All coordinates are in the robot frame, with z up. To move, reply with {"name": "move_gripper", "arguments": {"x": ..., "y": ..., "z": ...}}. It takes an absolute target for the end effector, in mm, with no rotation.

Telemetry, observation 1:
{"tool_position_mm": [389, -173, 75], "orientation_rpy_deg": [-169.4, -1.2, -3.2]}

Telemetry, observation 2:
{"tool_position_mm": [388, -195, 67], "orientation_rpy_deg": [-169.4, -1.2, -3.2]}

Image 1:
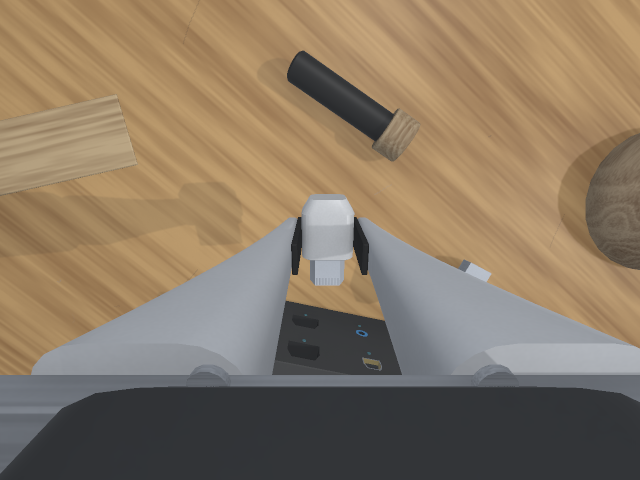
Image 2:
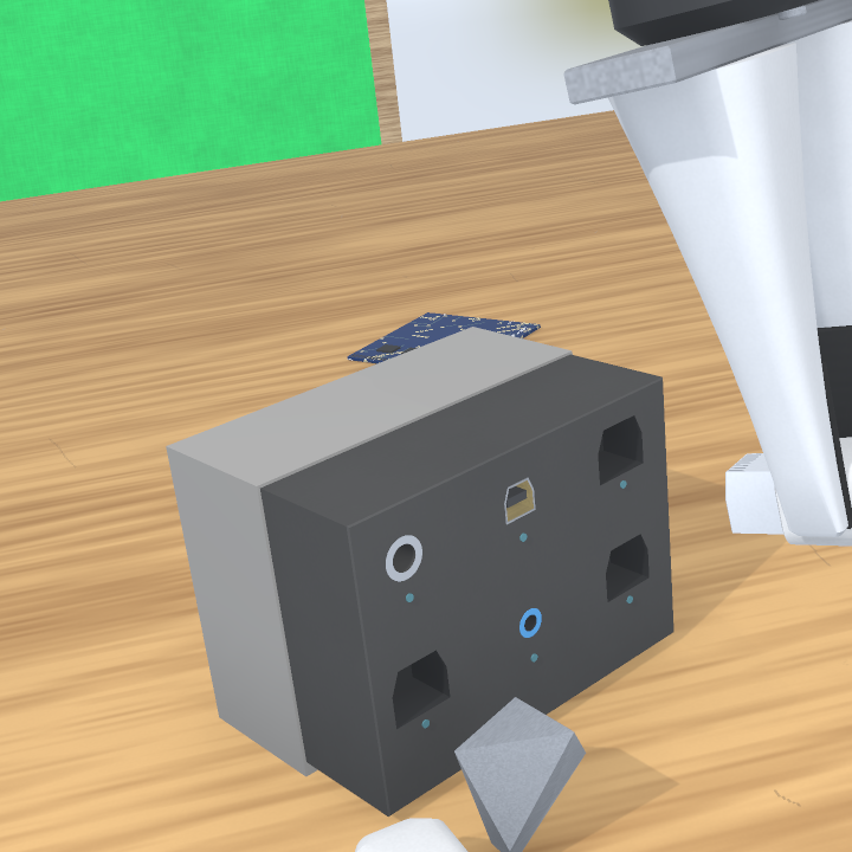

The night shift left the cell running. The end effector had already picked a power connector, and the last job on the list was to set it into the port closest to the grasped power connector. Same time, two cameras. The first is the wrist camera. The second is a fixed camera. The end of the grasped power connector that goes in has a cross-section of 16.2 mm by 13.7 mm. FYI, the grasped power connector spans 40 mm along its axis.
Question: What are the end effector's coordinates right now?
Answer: [388, -195, 67]

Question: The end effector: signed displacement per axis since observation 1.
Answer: [-1, -22, -8]

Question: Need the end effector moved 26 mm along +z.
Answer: {"name": "move_gripper", "arguments": {"x": 388, "y": -195, "z": 93}}
